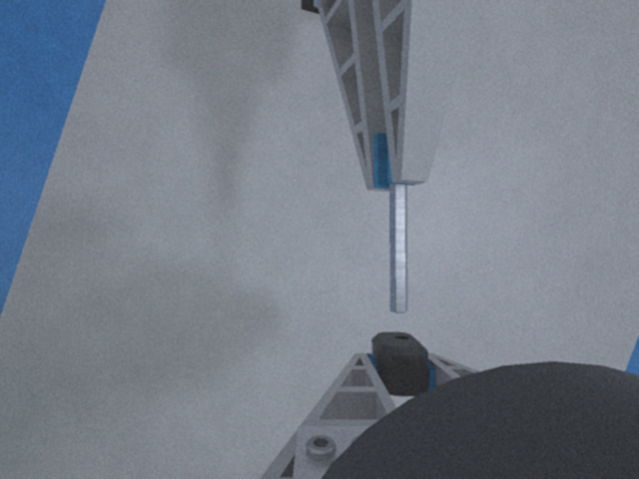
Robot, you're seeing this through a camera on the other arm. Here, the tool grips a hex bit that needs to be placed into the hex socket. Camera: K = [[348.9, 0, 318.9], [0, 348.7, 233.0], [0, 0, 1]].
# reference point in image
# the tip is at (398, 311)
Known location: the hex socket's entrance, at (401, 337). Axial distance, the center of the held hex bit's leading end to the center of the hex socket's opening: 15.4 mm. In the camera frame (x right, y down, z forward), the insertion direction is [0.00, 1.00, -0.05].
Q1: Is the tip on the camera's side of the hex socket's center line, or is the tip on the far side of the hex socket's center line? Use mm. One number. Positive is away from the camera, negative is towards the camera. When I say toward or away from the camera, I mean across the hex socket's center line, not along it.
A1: -32.0
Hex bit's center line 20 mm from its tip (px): (398, 245)
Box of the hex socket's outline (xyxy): [394, 335, 409, 339]
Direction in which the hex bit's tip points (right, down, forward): [0.00, 1.00, 0.00]
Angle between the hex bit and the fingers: 3 degrees
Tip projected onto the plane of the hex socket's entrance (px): (399, 363)
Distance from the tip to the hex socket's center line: 32.0 mm
